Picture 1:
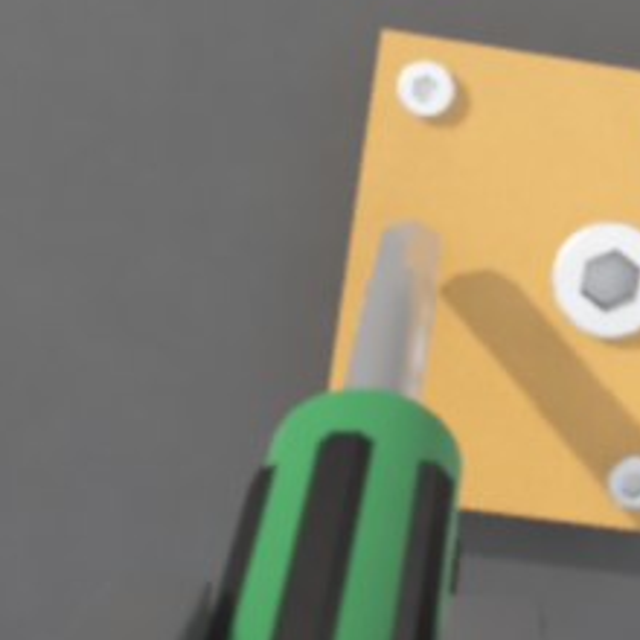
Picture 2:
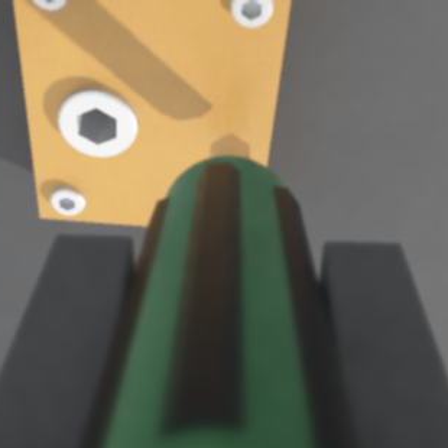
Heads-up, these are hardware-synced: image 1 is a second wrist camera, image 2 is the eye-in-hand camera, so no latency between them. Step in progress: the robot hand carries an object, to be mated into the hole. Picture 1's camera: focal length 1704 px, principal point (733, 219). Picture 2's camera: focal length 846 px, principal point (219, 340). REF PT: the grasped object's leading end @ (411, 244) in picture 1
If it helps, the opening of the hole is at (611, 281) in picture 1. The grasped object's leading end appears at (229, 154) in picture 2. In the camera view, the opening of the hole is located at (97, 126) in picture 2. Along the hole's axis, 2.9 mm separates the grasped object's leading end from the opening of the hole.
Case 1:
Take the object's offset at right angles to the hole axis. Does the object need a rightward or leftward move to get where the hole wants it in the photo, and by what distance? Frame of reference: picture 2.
Leftward, 21.6 mm
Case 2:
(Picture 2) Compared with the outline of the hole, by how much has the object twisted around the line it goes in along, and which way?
Anticlockwise, 3.6°.
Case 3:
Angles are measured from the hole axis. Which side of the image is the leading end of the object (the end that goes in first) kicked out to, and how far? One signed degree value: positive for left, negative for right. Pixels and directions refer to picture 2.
-2.9°
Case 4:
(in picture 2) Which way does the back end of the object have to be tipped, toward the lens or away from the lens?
Away from the lens
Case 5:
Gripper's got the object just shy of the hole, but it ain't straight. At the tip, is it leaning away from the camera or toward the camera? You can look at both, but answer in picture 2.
Away
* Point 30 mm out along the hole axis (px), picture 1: (627, 322)
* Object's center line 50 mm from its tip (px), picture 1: (346, 569)
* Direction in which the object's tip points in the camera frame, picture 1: [-0.06, -0.51, 0.86]
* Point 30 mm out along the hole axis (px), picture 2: (69, 260)
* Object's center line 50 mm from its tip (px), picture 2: (226, 260)
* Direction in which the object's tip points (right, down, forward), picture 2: [0.02, -0.42, 0.91]
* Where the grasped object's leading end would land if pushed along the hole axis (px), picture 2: (230, 143)
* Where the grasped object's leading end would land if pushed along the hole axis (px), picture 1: (413, 241)
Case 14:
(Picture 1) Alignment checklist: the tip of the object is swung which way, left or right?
right
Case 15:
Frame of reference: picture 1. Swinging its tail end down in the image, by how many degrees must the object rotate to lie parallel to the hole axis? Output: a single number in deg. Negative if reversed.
-25.3
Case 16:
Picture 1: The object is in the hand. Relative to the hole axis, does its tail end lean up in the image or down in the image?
Down
